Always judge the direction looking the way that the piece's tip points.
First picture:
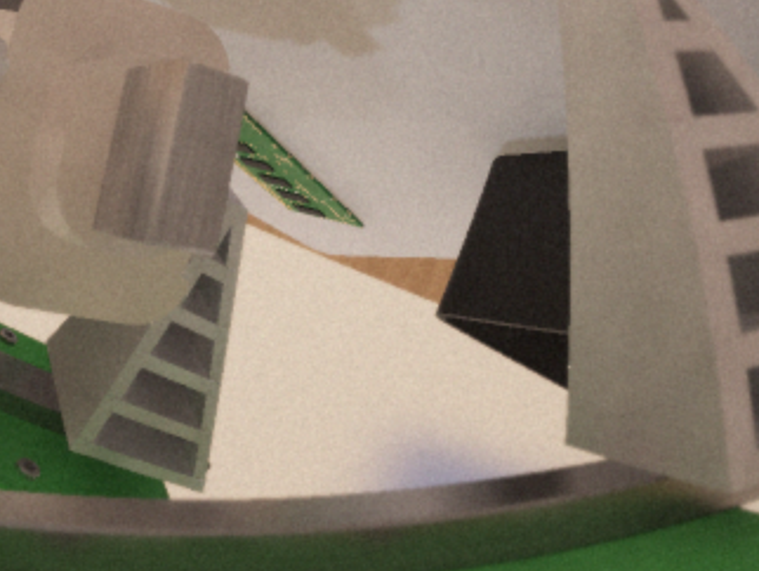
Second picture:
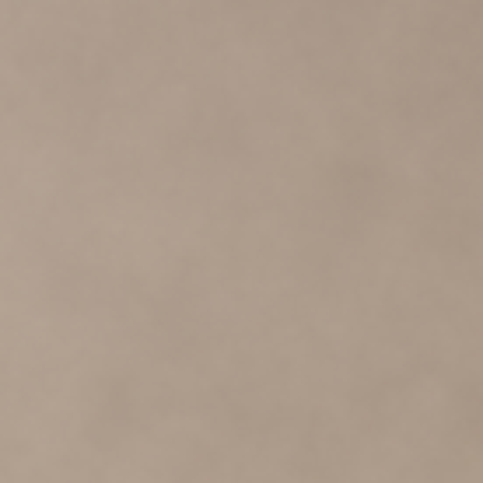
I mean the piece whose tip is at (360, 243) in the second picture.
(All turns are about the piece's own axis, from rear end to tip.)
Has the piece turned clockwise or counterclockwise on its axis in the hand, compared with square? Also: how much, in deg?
15° clockwise
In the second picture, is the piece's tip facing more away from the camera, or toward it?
away
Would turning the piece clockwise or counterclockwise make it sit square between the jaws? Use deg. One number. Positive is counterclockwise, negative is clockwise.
15
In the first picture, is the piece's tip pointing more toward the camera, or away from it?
toward
